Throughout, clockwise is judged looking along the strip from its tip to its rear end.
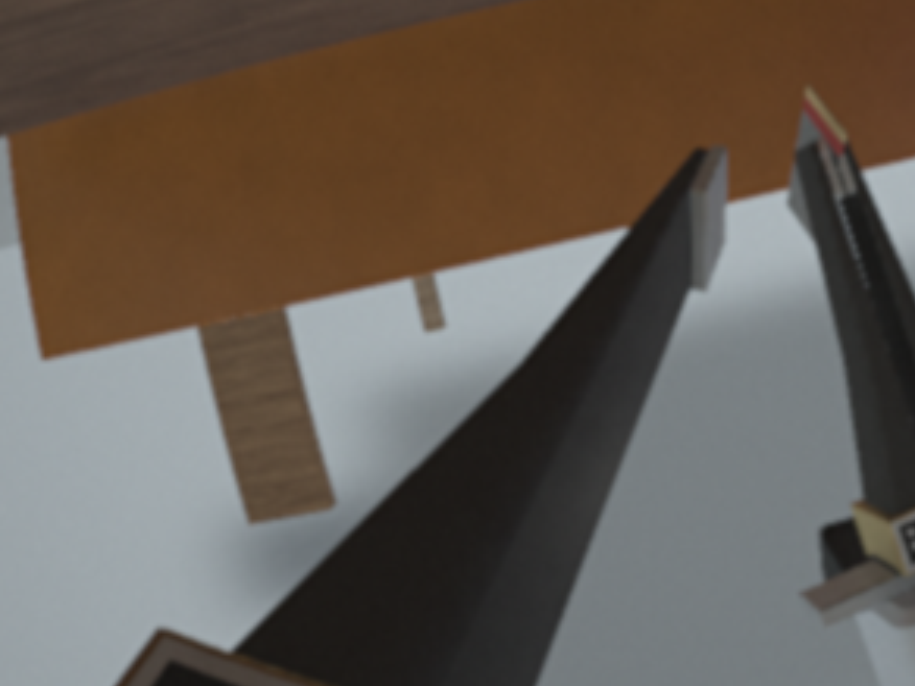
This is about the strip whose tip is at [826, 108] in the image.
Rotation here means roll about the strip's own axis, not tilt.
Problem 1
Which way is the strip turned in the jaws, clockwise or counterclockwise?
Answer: counterclockwise

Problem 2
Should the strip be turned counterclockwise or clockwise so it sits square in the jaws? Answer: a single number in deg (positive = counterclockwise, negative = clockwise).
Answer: -6
